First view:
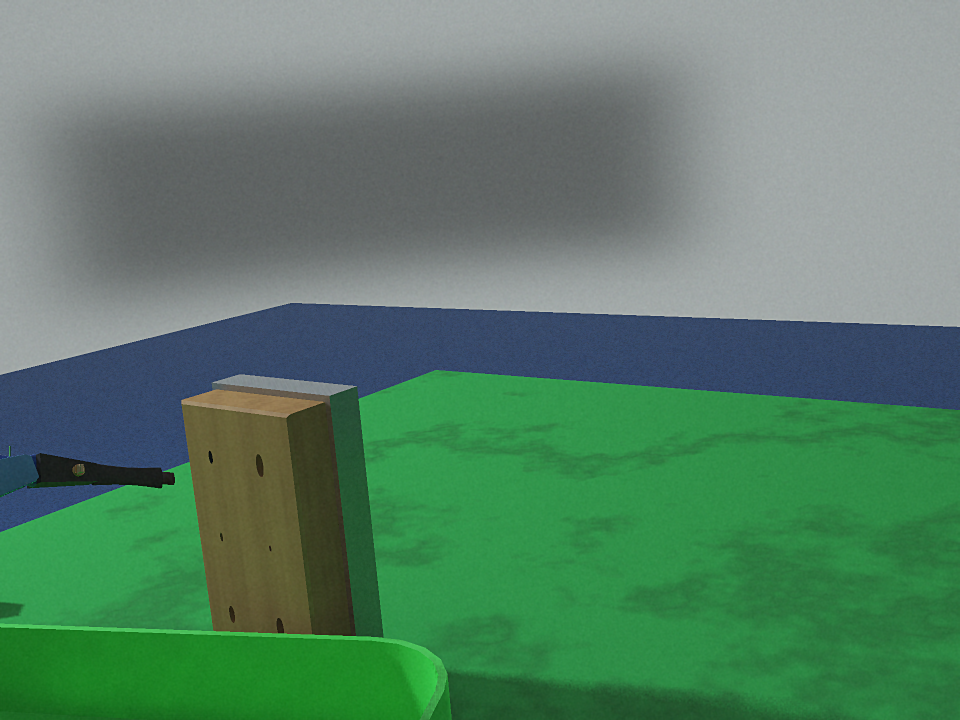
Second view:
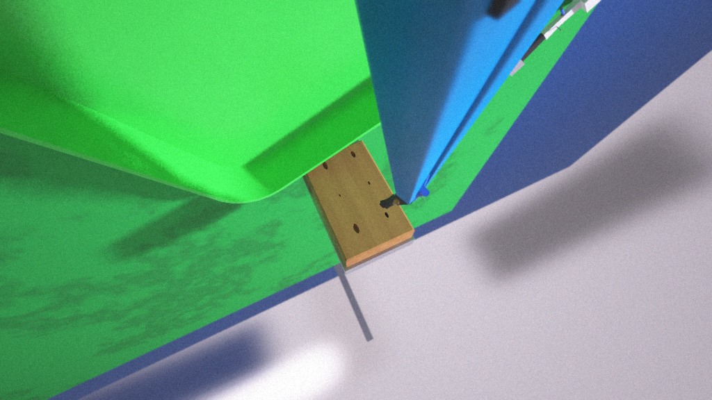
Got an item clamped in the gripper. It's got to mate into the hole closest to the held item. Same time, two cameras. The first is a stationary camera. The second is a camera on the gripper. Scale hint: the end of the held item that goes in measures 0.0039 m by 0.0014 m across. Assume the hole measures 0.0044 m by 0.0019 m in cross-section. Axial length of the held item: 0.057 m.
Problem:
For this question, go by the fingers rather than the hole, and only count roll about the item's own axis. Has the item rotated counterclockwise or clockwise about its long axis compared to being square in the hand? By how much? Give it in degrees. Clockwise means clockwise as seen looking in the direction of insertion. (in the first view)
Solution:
Unclear from this view: probably between 18 degrees clockwise and 14 degrees counterclockwise. A closer look or another angle would help.
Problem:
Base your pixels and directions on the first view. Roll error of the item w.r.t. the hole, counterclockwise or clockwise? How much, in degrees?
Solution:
Can't tell exactly from this view: probably between 11 degrees counterclockwise and 42 degrees counterclockwise. A closer look or another angle would help.
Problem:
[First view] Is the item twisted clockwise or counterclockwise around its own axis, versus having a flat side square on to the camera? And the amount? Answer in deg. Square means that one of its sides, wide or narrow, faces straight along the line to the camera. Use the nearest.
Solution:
Hard to tell from this view: somewhere between 10 degrees clockwise and 22 degrees counterclockwise. A closer look or another angle would help.
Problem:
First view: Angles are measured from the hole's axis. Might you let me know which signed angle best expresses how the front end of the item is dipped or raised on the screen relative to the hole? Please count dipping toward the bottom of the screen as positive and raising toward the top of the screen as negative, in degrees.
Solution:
+20°
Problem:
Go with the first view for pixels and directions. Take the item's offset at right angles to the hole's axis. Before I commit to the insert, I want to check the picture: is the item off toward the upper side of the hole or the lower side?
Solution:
It's off toward the lower side in the picture.
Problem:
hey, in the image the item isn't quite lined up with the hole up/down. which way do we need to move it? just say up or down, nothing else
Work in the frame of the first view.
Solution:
up
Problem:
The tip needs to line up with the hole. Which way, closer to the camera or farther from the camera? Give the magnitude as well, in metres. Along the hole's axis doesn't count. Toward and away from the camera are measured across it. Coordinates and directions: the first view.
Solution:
farther, 0.005 m
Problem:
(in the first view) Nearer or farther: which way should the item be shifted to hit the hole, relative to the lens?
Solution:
Farther
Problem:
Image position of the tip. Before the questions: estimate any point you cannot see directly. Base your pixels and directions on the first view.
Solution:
(173, 478)
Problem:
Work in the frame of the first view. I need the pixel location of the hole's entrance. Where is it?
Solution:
(210, 457)
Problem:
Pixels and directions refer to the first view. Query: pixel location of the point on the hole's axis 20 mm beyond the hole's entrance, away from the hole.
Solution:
(159, 475)
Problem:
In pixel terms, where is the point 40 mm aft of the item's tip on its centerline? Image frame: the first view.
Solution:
(49, 471)
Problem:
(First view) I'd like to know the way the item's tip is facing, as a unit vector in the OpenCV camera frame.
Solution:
[0.64, 0.13, 0.75]
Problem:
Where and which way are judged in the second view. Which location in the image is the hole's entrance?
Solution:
(386, 214)
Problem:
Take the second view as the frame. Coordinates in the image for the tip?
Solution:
(381, 205)
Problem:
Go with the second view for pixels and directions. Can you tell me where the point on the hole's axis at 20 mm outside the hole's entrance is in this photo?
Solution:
(389, 202)
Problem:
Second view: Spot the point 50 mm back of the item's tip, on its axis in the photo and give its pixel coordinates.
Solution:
(414, 190)
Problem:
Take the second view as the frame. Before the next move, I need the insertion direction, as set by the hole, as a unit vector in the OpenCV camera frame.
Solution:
[0.00, 0.43, 0.91]
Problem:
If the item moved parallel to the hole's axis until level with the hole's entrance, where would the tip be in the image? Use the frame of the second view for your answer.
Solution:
(379, 217)
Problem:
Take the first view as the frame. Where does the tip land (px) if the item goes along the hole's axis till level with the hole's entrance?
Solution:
(221, 460)
